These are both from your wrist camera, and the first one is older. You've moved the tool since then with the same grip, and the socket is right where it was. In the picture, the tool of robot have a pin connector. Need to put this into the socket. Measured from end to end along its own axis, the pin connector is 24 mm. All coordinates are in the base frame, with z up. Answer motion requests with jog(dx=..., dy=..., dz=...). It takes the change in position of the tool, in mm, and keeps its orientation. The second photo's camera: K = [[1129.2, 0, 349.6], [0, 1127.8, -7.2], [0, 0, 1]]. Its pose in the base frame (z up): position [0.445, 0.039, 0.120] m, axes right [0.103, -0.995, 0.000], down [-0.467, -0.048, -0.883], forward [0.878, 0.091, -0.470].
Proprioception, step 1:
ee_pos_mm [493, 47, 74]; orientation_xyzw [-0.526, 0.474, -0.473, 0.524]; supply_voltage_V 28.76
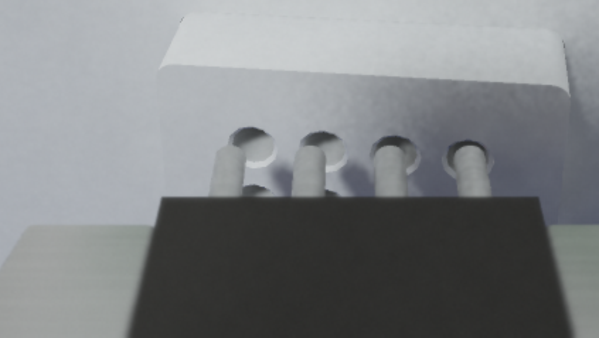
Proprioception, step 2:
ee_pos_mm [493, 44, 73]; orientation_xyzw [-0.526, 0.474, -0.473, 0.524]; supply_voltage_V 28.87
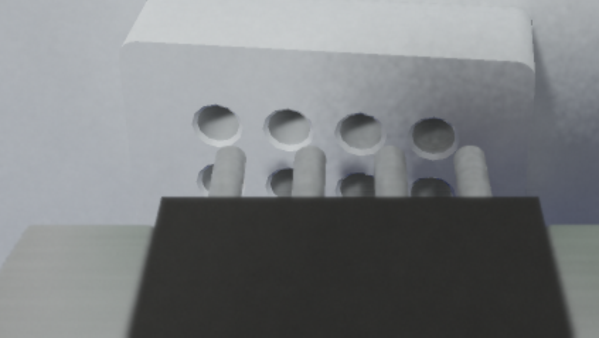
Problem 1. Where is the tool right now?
[493, 44, 73]
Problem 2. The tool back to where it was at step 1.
jog(dx=0, dy=3, dz=1)
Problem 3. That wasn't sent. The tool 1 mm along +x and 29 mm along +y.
jog(dx=1, dy=29, dz=0)
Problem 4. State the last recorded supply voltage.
28.87 V
